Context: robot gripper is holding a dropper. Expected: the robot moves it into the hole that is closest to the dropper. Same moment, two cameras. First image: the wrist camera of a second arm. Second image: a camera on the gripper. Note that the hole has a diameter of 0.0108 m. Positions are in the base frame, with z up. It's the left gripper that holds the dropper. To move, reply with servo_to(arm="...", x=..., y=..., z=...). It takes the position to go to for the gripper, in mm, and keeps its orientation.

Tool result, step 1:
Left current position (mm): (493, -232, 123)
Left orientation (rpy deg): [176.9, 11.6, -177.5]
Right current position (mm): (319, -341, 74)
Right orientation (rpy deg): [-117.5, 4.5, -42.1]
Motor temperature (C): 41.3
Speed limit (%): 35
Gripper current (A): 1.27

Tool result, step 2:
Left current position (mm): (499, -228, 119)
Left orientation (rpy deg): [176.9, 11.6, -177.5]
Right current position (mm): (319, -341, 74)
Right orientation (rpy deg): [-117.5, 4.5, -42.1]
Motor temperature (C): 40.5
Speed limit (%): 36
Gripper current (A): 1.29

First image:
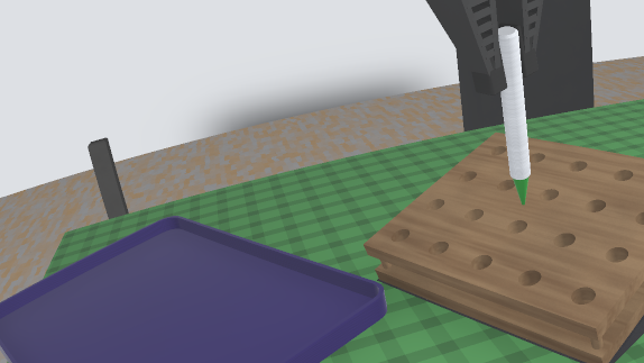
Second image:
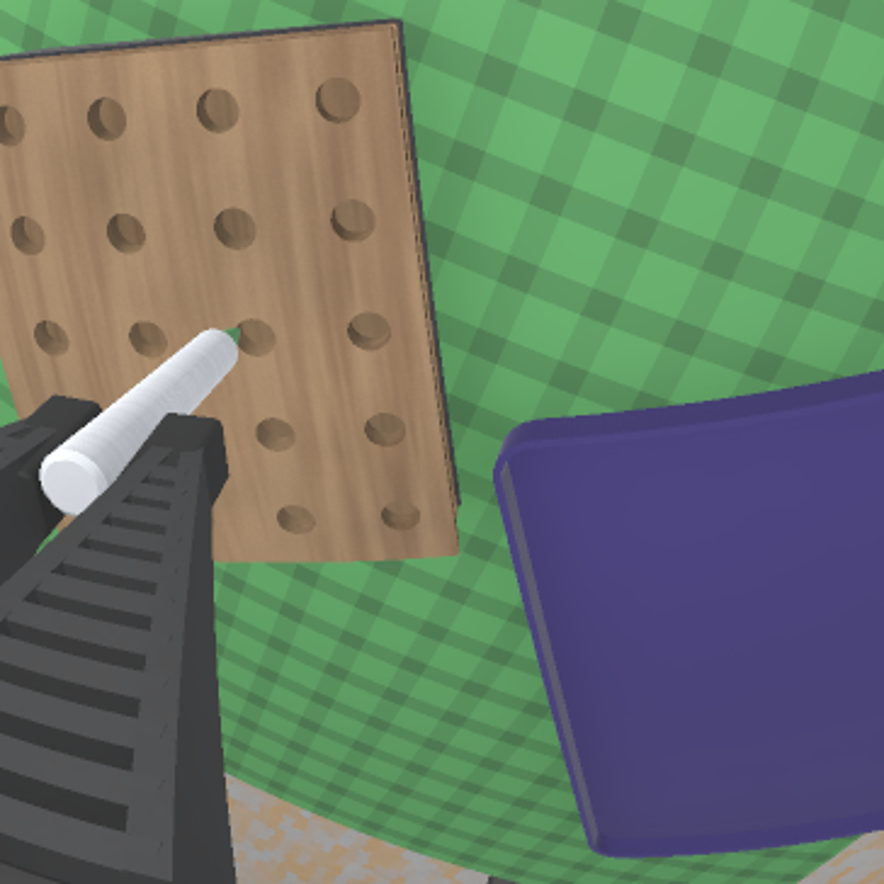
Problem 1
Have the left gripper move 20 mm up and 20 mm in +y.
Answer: servo_to(arm="left", x=499, y=-208, z=139)
